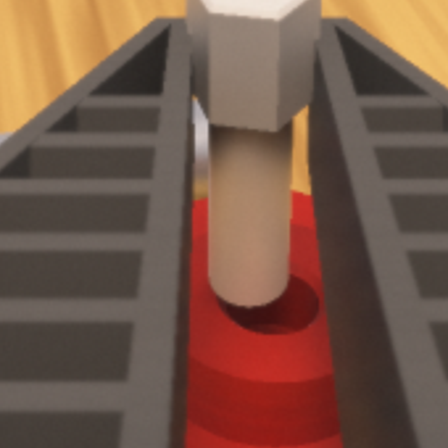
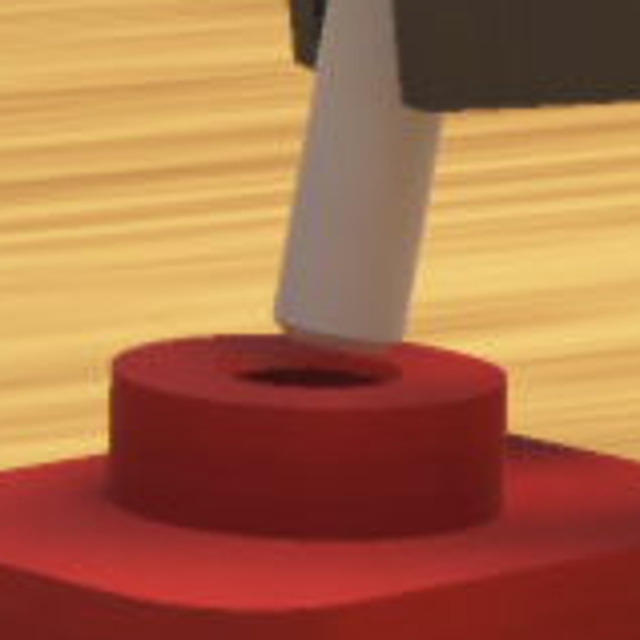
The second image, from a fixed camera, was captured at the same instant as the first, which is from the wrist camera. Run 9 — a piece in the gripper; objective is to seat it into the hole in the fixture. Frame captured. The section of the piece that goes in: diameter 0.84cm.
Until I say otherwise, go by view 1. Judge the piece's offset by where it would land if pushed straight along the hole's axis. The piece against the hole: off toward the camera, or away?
toward the camera
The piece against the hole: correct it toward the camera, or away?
away
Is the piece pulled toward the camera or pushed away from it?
pulled
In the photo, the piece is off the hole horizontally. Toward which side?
The left side
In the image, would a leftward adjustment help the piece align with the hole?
No
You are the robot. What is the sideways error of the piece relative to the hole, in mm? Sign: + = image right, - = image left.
-3 mm
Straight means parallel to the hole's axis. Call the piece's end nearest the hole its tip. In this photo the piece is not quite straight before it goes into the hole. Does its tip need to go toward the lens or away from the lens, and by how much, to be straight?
Toward the lens, 9°
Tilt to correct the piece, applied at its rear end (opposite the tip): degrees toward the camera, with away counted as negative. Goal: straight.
-9°
